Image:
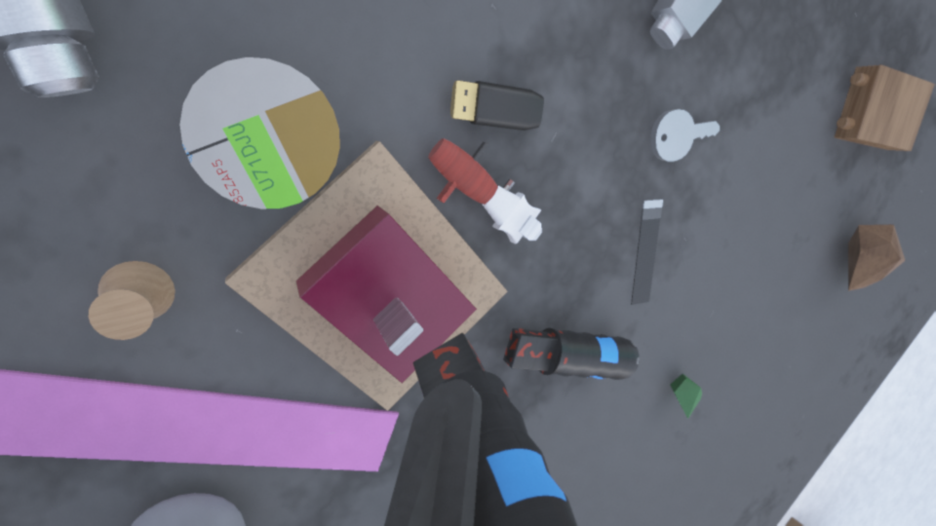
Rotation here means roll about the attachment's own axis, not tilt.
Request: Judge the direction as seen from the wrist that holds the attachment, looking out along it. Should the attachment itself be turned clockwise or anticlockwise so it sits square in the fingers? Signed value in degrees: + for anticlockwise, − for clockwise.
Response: 8
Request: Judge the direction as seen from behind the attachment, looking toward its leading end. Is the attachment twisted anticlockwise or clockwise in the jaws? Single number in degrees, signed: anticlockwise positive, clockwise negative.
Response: -8
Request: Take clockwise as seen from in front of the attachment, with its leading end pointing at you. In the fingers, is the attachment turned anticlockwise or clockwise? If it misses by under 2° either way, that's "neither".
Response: Anticlockwise
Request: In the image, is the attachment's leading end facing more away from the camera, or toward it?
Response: Away
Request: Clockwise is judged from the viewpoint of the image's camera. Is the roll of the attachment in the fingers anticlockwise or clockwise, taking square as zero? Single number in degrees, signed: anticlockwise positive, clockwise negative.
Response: -8
